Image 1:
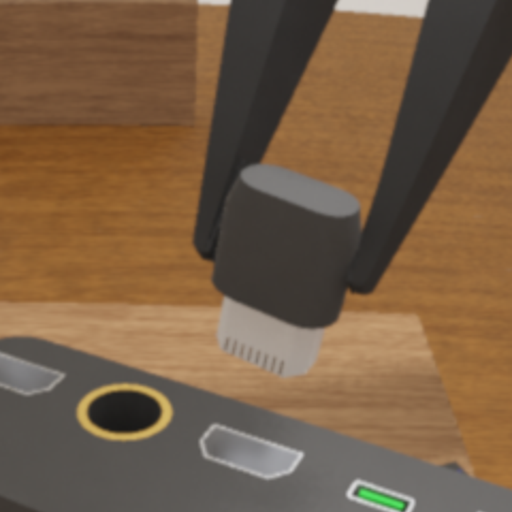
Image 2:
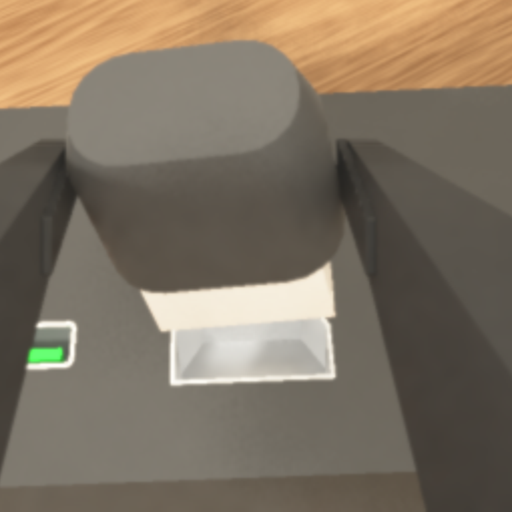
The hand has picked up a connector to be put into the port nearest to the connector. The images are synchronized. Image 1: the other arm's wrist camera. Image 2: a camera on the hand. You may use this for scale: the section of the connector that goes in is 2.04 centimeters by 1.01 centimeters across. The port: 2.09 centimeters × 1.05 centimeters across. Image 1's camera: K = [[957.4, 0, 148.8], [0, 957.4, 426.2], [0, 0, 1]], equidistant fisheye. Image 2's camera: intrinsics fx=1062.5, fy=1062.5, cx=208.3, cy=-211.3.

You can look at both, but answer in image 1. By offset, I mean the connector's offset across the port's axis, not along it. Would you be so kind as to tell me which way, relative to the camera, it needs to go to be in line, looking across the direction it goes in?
Toward the camera
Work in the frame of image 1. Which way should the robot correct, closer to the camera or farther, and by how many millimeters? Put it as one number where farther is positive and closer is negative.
-3.5 mm
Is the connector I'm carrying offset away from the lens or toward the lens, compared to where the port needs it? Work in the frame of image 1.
It's offset away from the lens.
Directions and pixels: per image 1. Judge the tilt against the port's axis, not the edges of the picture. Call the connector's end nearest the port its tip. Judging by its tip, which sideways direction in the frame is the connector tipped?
Left
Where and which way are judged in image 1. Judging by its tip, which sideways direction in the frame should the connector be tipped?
Right
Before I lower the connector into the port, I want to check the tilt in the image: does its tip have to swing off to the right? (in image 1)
Yes
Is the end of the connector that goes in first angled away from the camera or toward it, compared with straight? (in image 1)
away
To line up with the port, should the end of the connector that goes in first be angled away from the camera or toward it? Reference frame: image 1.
toward
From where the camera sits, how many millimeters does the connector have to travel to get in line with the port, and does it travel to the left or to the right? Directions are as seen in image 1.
1.3 mm, to the left
